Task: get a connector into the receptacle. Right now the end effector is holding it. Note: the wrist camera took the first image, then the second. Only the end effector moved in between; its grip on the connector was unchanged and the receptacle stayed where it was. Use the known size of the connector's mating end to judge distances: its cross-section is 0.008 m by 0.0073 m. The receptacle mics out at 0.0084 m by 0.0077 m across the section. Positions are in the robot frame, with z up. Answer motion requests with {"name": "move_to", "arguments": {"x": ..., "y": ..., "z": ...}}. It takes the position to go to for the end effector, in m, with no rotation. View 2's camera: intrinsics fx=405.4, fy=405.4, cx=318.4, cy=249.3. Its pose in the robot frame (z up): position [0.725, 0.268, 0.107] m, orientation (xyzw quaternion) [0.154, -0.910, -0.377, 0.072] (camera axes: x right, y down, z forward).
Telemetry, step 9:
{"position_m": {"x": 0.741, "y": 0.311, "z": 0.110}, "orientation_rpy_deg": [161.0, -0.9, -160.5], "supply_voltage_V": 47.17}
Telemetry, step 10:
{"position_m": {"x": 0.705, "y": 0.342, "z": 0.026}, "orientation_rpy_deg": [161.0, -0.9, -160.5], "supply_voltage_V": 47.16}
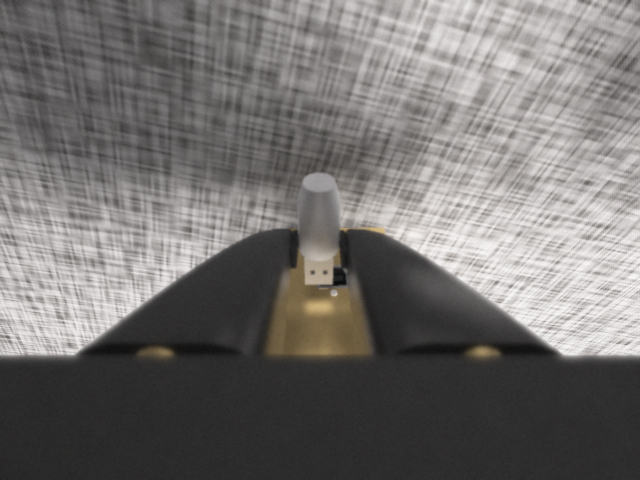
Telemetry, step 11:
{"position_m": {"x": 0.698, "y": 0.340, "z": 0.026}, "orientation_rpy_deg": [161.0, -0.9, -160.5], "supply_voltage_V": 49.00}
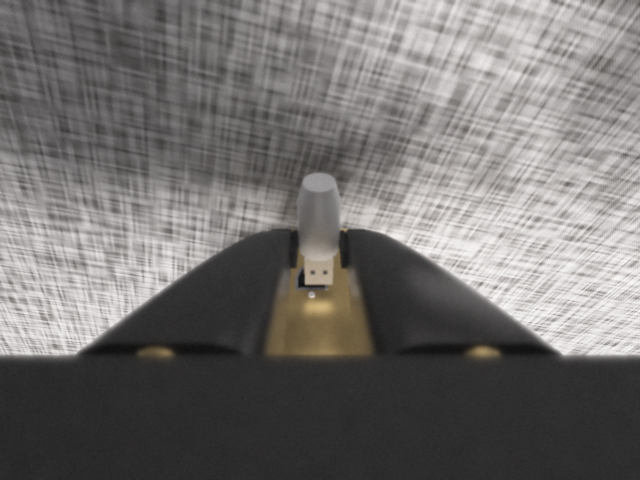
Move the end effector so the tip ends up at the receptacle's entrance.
{"name": "move_to", "arguments": {"x": 0.699, "y": 0.345, "z": 0.023}}

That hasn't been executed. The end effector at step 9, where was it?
{"x": 0.741, "y": 0.311, "z": 0.110}
